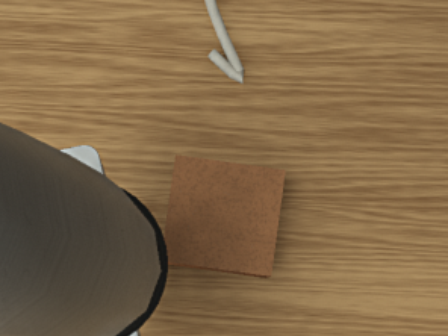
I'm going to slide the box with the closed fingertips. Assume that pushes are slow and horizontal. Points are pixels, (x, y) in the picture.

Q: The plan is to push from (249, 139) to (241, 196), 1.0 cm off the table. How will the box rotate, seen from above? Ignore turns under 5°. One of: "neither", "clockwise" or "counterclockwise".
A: clockwise
